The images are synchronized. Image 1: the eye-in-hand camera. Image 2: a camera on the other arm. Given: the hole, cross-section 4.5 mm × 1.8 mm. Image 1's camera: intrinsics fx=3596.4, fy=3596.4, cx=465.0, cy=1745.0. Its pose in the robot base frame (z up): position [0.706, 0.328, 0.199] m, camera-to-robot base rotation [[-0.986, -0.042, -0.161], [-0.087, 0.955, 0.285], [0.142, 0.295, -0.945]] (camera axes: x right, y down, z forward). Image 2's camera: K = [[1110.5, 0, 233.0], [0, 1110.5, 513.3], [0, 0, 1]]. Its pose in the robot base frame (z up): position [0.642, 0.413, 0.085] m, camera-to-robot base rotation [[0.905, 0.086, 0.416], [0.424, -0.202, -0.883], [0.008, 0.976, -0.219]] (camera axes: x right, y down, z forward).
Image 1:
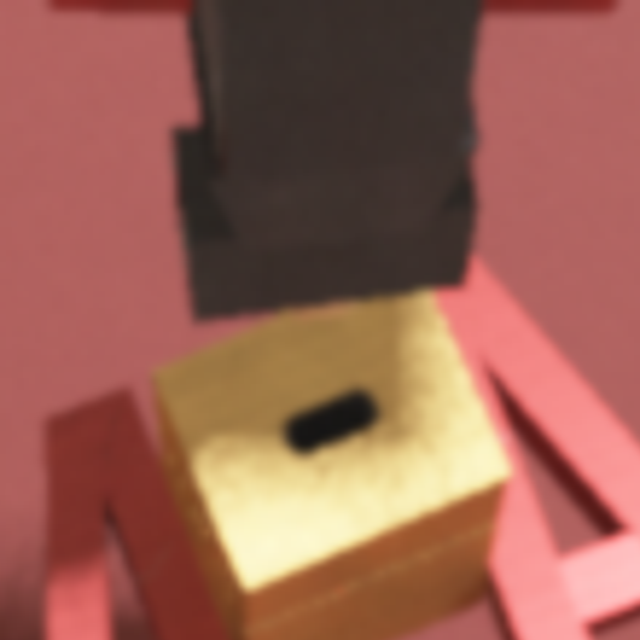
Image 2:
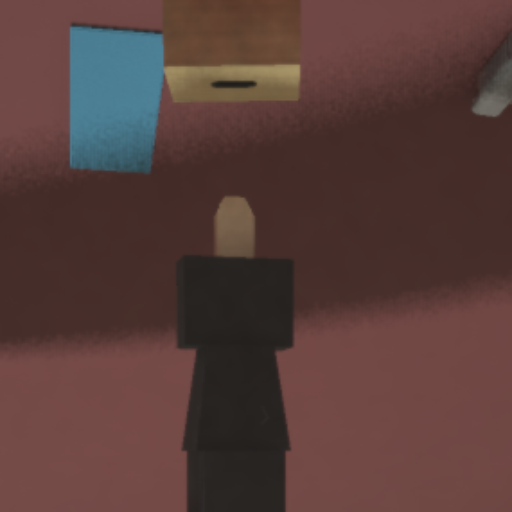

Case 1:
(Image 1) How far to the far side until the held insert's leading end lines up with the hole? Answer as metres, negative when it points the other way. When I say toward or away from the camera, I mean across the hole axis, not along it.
-0.0014
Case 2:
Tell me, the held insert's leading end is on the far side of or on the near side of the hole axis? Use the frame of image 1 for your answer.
far side
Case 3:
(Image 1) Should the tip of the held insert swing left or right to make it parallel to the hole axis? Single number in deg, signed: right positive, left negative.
0
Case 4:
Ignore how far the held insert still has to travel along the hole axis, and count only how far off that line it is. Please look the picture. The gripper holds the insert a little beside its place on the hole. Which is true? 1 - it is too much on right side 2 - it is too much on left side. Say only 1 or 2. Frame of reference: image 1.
2
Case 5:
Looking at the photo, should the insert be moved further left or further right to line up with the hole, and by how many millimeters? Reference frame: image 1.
Further right, 0.7 mm
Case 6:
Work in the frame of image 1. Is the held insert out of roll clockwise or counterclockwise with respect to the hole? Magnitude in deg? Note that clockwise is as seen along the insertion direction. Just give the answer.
16° clockwise
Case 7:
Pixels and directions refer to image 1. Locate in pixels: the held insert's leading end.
[320, 307]
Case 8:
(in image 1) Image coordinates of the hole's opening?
[331, 422]
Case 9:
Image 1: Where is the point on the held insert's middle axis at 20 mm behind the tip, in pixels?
[325, 130]
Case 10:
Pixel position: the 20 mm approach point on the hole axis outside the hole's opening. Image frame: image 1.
[337, 273]
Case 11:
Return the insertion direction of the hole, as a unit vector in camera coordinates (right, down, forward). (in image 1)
[-0.05, -0.05, 1.00]
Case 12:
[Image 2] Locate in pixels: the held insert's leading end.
[234, 197]
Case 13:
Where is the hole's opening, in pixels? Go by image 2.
[233, 84]
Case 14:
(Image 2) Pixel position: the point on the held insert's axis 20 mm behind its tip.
[234, 381]
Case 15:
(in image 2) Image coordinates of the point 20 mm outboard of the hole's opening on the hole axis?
[234, 272]
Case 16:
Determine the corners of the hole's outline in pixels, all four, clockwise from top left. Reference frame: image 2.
[212, 81], [254, 81], [255, 86], [213, 87]
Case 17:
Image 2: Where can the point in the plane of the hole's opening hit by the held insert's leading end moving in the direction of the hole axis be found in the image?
[234, 89]
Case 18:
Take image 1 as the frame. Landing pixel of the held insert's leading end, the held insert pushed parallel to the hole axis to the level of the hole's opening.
[318, 392]
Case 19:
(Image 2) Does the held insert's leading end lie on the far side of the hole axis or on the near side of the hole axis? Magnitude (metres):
0.0016 m to the far side
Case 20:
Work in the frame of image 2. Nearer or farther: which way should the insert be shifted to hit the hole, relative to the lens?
Nearer
